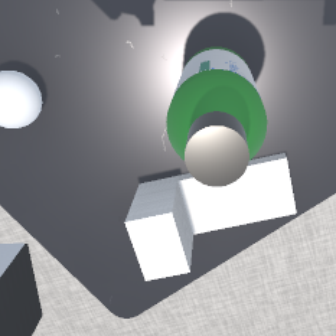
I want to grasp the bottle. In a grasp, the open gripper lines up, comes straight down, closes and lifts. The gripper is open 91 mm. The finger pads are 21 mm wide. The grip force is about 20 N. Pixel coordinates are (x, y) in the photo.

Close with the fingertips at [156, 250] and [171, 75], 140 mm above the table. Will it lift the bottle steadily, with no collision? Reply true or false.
false
